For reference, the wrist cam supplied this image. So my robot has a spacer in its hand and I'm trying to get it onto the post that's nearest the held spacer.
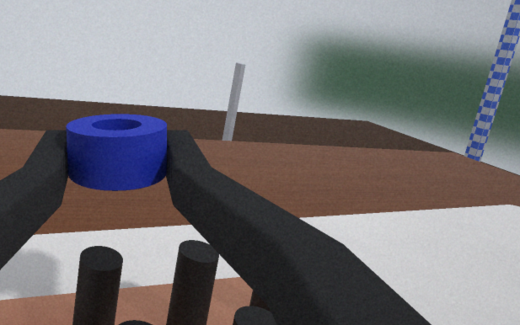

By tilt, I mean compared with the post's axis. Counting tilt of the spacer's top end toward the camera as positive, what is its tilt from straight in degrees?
-2°
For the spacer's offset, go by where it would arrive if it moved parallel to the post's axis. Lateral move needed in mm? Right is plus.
-2 mm
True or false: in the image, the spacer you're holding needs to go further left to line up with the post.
True
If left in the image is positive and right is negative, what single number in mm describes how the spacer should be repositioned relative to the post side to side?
+2 mm
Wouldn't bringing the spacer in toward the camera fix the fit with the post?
No
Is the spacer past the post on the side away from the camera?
No
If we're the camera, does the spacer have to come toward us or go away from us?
away from us
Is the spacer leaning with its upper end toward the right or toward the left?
Its upper end is leaning toward the left.
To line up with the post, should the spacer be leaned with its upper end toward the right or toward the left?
Its upper end should be leaned toward the right.
